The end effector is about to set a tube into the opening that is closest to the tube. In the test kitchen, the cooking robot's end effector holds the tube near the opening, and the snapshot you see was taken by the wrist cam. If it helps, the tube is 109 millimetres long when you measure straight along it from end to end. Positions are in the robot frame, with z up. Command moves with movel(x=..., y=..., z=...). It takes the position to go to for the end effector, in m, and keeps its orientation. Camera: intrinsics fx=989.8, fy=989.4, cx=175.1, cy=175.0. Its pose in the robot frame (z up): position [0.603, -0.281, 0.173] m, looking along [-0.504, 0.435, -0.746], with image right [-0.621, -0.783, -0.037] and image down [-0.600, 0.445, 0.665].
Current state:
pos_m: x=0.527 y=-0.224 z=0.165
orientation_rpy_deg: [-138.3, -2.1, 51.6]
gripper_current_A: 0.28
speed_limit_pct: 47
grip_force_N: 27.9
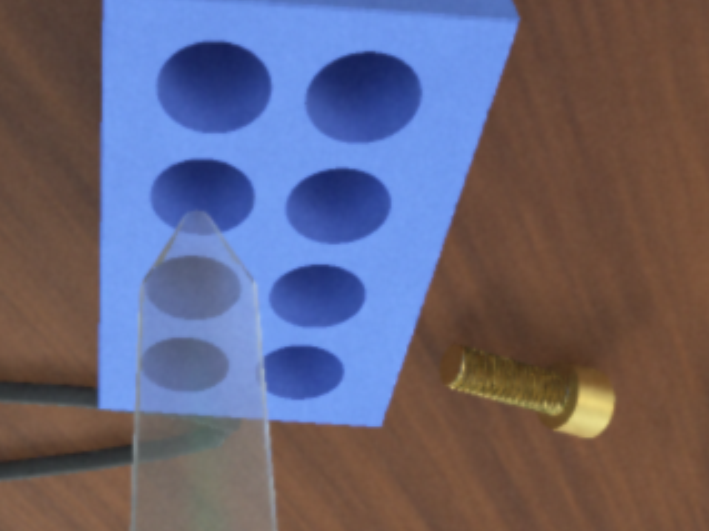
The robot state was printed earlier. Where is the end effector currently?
x=0.527 y=-0.224 z=0.165
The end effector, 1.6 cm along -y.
movel(x=0.527, y=-0.240, z=0.165)
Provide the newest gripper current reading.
0.28 A
